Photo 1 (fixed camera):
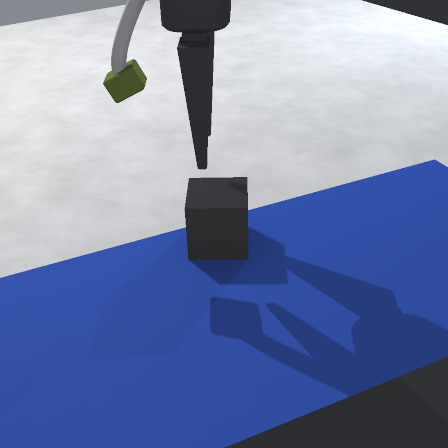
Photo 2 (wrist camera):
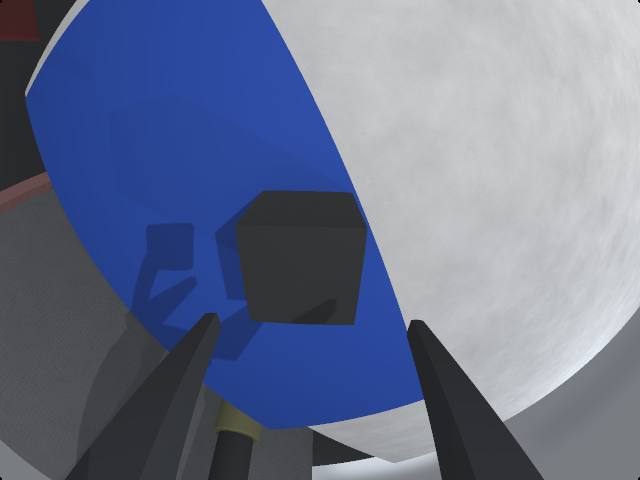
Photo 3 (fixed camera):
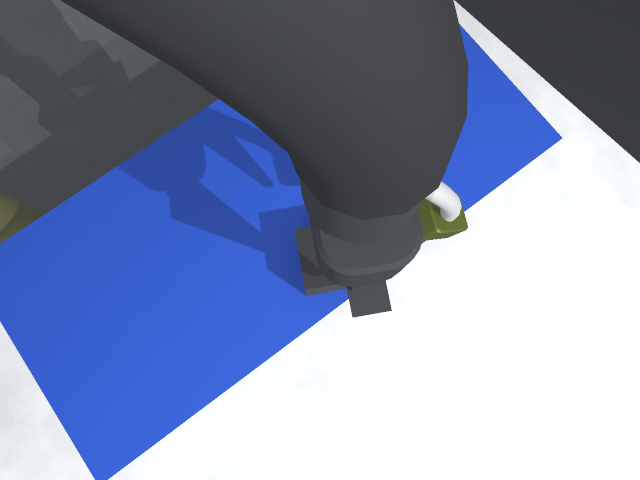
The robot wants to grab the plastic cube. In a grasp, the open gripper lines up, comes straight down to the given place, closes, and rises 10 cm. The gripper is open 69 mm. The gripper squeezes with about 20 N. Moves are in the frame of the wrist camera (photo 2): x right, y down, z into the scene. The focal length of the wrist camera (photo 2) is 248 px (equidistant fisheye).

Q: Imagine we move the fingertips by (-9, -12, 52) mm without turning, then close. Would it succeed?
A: Yes
